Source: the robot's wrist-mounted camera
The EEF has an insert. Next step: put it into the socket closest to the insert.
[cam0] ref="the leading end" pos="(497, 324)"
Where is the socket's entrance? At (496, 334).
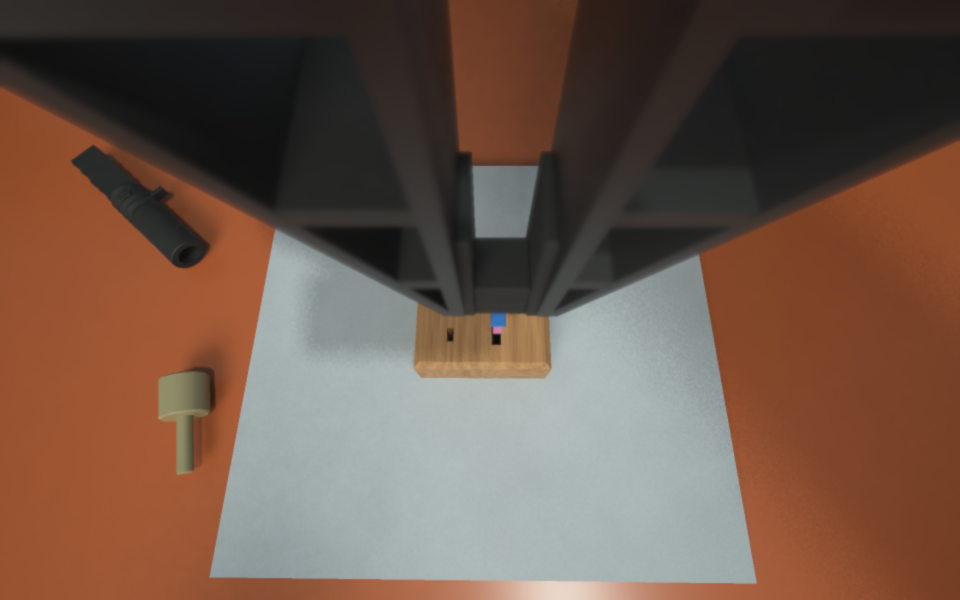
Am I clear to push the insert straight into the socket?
Yes. It's lined up and straight, so push it straight in.
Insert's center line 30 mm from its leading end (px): (500, 278)
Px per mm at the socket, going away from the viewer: 3.5
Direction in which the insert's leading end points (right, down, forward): [0.01, 0.34, 0.94]
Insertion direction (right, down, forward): [0.01, 0.34, 0.94]
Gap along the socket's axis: 10 mm
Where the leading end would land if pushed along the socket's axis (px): (496, 334)
